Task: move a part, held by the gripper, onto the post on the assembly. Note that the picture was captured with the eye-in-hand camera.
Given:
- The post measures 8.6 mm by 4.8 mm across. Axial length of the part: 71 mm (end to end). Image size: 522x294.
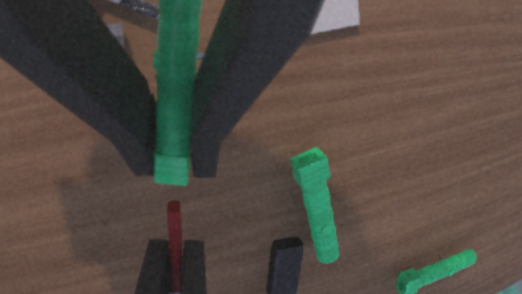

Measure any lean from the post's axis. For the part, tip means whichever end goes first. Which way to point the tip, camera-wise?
Toward the camera.
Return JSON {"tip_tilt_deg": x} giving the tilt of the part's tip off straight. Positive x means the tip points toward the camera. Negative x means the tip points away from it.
{"tip_tilt_deg": -11}
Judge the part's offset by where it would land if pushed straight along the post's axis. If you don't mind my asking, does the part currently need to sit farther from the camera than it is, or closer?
closer
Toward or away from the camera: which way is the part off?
Away from the camera
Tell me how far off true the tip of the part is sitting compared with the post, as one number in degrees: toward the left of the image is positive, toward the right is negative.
3°
